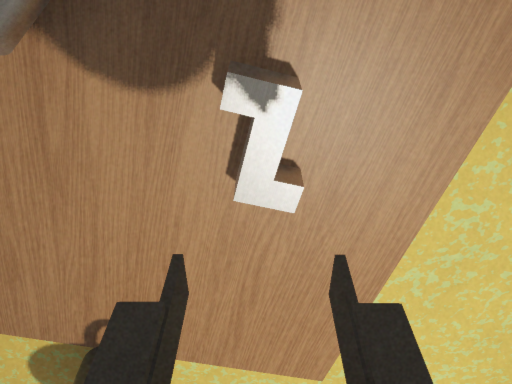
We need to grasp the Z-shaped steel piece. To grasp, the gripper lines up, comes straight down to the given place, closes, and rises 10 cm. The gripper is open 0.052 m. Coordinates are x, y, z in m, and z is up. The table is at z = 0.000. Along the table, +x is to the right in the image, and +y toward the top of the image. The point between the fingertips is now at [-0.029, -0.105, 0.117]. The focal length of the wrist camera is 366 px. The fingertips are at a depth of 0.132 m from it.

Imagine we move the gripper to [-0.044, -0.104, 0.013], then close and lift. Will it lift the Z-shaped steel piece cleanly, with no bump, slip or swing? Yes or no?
No

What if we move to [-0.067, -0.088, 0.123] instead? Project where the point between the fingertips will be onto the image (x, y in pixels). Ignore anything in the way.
[142, 246]

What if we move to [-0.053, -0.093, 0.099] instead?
[197, 214]

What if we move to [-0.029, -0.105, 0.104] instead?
[258, 247]
